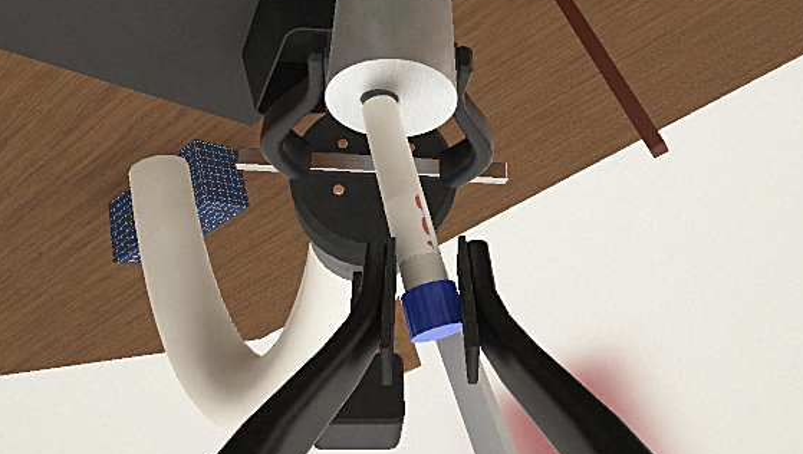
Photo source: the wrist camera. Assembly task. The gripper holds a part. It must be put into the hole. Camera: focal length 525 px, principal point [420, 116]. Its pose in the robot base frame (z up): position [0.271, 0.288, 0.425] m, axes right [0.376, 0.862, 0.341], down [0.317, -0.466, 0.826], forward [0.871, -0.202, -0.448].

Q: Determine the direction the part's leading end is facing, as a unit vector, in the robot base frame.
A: [0.12, 0.05, -0.99]
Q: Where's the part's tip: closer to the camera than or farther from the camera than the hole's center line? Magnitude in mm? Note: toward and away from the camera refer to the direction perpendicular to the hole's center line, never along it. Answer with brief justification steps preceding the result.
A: Leading end at [378, 105], hole at [379, 102]
Gap along the axis ≈ 2.6 mm
Pushed straight in, it lands at [378, 98]
Its miss has a component of 3.5 px closer to the camera
Scale that way ≈ 1.91 px/mm
Offset = 3.5 / 1.91 = 1.8 mm
Final answer: Closer, 1.8 mm
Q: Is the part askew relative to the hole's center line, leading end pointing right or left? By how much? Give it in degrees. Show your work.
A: Leading end at [378, 105]
50 mm back along its center line: [420, 261]
If it were straight, that would be at [371, 266]
The difference has a component of 48.3 px right
At about 3.96 px/mm, that's 48.3 / 3.96 = 12.2 mm
Its back end leans asin(12.2 / 50) = 14° that way, so its leading end points left
Final answer: Left, 14°
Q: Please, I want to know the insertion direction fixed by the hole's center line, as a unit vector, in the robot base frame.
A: [0.23, 0.26, -0.94]
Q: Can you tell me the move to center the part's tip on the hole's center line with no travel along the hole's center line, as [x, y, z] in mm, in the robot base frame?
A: [1.7, -0.7, 0.2]
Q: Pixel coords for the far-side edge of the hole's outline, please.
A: [379, 112]
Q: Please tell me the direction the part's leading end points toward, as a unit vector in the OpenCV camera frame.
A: [-0.25, -0.80, 0.54]
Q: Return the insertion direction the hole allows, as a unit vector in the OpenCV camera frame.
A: [-0.01, -0.82, 0.57]
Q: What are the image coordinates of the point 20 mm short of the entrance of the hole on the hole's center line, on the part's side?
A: [377, 157]
